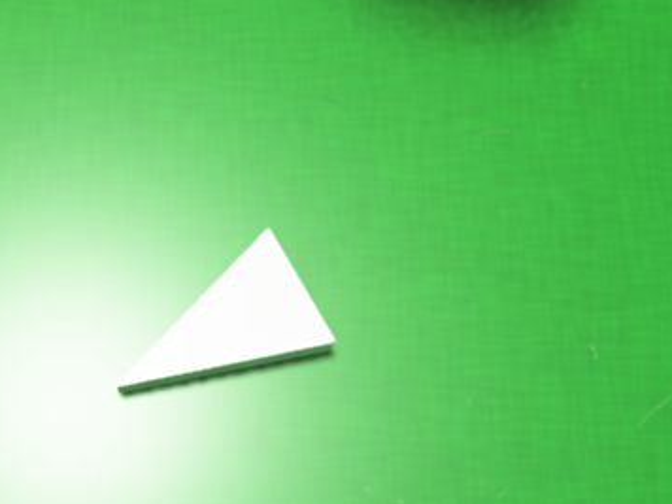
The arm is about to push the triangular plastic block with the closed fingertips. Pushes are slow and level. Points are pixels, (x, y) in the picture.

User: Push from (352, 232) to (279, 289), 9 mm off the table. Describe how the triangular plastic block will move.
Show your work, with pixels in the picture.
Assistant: In the picture, it goes mostly left.
The center of mass is at (239, 322).
The push's line passes through the center of mass.
Pushing left, through the center of mass, slides it with almost no turn.
Answer: It slides along with almost no turn.
